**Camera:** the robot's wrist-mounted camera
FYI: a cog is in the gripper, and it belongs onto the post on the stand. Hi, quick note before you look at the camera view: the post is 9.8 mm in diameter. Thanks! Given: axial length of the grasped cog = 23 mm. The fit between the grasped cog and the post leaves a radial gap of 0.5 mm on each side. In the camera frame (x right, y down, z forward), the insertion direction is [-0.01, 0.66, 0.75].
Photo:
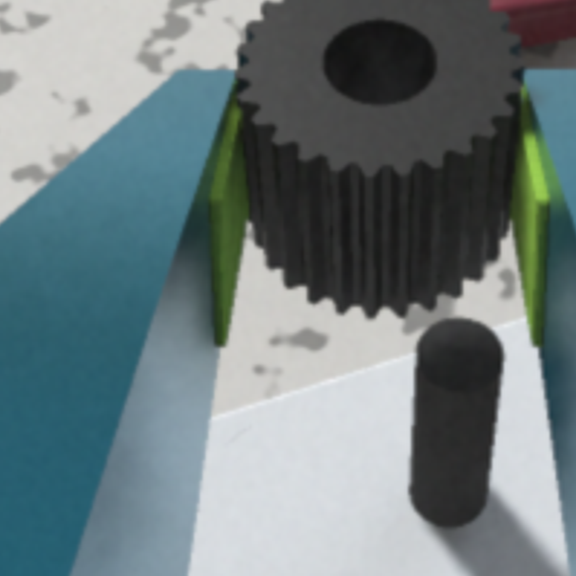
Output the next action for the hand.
Move the cog 9.3 mm right and 5.8 mm toward the camera. Then slide it straight on.
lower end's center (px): (379, 209)
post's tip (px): (459, 354)
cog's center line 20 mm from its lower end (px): (379, 83)
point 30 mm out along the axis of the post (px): (474, 179)
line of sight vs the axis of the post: 34 degrees
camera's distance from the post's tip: 18.6 cm
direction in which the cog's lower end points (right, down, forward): [0.00, 0.63, 0.77]
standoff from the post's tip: 17.3 mm
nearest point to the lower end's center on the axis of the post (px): (468, 259)
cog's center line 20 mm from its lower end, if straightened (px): (382, 78)
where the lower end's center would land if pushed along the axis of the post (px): (378, 306)
